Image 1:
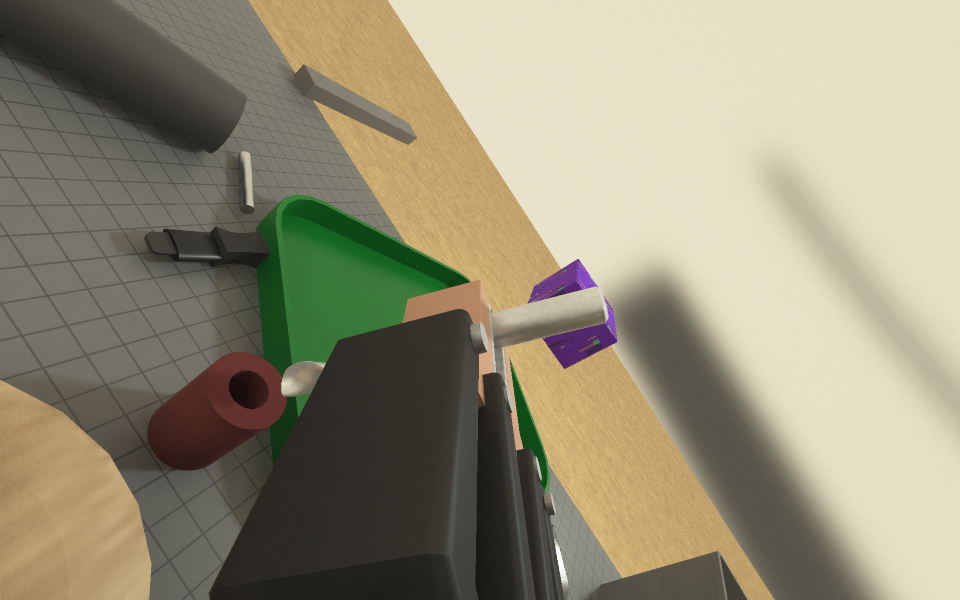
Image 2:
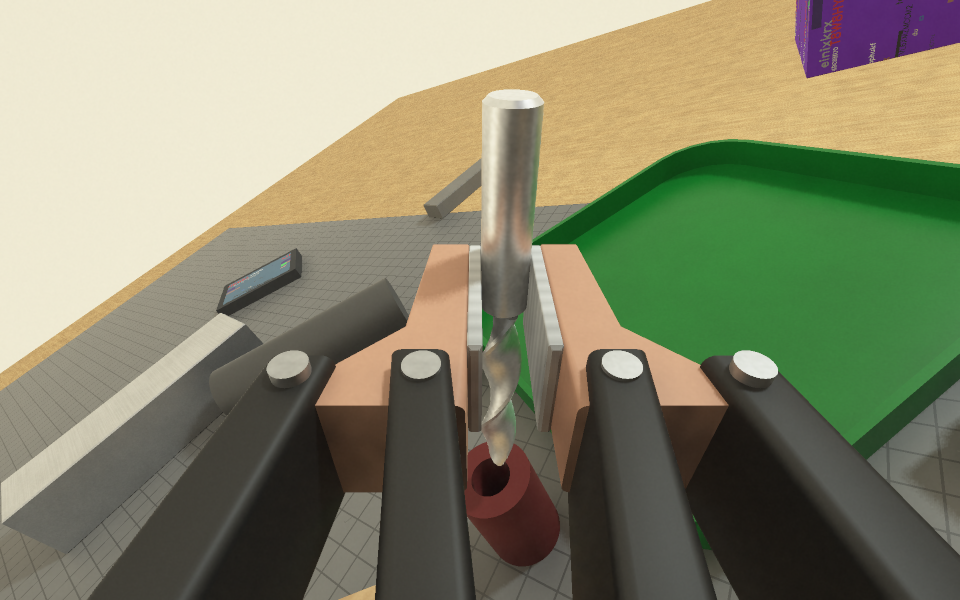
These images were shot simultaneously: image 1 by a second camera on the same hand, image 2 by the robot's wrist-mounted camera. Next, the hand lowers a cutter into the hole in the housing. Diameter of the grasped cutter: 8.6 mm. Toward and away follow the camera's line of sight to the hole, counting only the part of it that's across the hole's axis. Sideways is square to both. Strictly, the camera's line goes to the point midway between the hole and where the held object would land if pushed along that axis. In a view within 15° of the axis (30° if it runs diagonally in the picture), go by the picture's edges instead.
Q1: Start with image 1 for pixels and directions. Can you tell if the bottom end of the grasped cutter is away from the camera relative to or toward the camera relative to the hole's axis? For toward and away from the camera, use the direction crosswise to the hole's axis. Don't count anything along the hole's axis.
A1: away
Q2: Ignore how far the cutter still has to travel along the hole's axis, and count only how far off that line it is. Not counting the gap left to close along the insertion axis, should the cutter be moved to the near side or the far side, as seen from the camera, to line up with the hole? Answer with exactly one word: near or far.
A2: near
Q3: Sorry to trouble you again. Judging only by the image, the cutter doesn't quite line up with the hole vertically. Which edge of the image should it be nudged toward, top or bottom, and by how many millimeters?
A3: Top, 4.0 mm
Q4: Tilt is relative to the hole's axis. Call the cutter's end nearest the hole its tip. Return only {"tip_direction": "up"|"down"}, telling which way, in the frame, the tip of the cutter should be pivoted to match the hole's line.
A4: {"tip_direction": "down"}
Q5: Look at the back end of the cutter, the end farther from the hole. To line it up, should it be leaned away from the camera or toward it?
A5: Toward it
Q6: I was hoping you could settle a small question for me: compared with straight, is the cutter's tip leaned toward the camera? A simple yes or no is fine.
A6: Yes
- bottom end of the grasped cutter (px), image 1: (286, 381)
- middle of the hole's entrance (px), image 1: (249, 389)
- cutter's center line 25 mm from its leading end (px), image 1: (375, 360)
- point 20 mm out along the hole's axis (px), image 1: (297, 354)
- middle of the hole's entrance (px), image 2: (490, 476)
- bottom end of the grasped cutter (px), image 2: (496, 450)
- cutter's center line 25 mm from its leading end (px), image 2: (500, 381)
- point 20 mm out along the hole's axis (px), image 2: (460, 432)
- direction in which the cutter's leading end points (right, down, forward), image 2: [0.00, 0.80, 0.60]
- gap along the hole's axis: 8.5 mm
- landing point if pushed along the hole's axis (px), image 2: (508, 469)
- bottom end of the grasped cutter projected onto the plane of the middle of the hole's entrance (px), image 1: (267, 395)
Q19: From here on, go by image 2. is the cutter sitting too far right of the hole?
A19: yes
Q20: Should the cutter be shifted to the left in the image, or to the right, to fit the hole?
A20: It should be shifted to the left.
